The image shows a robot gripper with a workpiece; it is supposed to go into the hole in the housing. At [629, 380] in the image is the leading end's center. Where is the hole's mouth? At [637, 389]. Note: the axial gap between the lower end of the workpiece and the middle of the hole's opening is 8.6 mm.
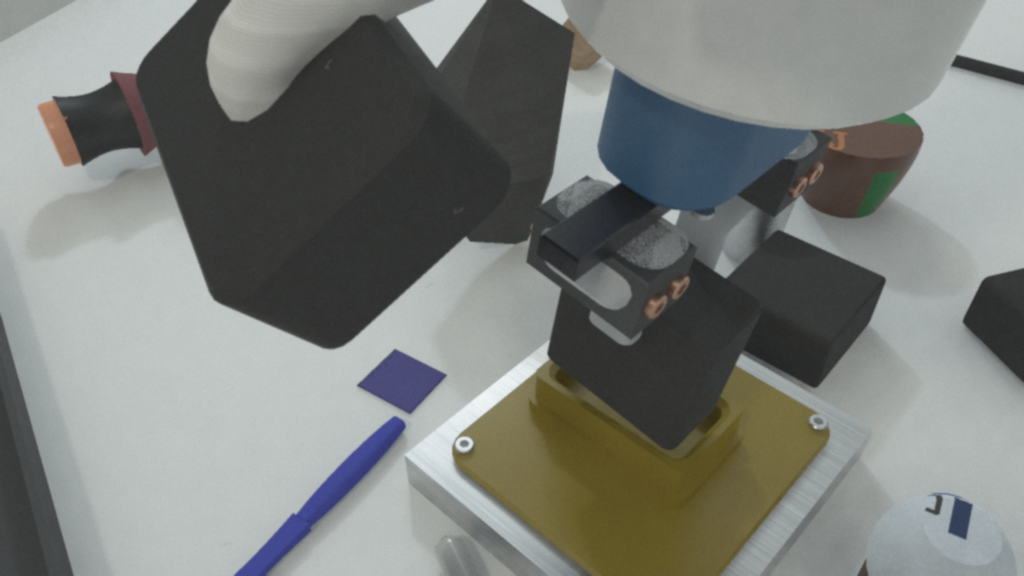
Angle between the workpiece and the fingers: 0°
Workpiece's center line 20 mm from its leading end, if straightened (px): [635, 331]
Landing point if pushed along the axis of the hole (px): [626, 399]
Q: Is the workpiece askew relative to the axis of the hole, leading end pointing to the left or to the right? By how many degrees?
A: Left, 7°
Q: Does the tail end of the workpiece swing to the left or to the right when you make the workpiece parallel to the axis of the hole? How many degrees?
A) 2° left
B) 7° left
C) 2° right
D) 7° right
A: B
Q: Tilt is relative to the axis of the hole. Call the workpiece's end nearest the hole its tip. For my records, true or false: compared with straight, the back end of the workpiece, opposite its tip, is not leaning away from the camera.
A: True
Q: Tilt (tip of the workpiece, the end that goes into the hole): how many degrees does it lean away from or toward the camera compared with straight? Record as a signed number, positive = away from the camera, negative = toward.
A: 4°
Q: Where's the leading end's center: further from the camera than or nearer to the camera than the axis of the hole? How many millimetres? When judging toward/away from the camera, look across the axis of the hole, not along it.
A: Nearer, 4.7 mm
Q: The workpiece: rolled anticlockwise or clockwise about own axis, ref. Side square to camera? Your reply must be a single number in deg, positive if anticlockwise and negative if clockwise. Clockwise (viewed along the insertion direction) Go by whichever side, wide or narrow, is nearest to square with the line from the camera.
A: -23
